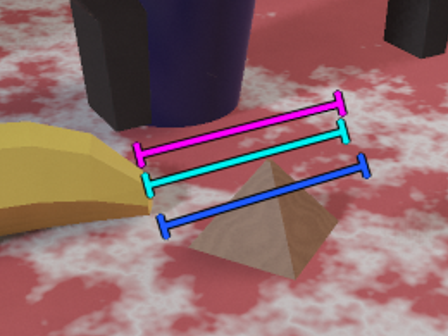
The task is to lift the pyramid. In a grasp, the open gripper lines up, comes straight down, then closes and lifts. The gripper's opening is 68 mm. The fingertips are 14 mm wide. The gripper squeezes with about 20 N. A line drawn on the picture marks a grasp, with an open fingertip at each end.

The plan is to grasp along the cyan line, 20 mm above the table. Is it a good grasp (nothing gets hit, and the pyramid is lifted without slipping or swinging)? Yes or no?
No
